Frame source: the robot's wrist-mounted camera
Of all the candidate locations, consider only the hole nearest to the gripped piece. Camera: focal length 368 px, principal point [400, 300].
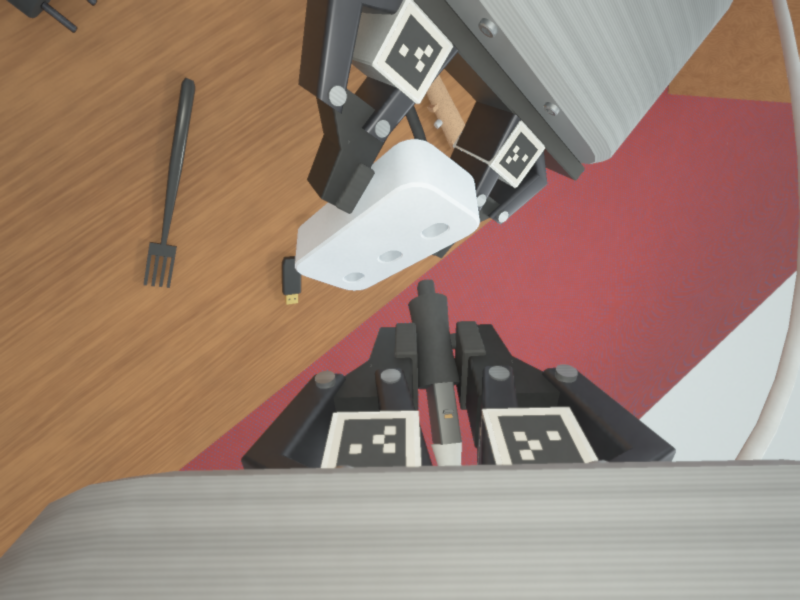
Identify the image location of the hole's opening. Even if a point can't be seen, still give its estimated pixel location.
[435, 231]

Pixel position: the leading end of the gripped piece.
[425, 284]

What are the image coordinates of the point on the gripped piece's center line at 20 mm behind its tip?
[433, 346]

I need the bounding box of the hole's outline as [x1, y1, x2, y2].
[422, 223, 448, 238]

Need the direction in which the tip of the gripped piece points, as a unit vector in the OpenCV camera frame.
[-0.10, -0.94, 0.33]

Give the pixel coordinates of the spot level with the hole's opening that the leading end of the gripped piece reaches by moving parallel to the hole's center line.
[422, 237]

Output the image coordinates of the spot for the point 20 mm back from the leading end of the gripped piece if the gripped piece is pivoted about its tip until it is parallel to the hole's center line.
[429, 345]

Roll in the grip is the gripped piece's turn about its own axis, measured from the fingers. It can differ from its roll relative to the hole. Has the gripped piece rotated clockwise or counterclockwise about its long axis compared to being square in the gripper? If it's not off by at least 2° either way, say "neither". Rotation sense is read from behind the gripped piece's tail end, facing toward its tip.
clockwise

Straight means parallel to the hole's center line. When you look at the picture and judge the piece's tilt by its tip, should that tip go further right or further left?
The tip should go further right.

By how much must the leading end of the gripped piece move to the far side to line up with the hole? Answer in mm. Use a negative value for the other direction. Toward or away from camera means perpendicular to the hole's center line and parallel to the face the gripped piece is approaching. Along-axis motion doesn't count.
-2.6

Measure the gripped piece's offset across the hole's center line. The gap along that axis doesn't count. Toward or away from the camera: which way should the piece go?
Toward the camera

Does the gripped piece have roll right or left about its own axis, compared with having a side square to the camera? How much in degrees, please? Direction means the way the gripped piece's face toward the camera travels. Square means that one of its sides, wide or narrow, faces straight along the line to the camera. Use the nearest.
11° right

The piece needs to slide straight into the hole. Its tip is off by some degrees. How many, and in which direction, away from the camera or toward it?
5 degrees, toward the camera.

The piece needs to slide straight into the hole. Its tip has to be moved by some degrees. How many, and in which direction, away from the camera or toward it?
5 degrees, away from the camera.

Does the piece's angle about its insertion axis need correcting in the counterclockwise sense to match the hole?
No.

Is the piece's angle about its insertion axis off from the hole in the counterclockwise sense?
Yes.
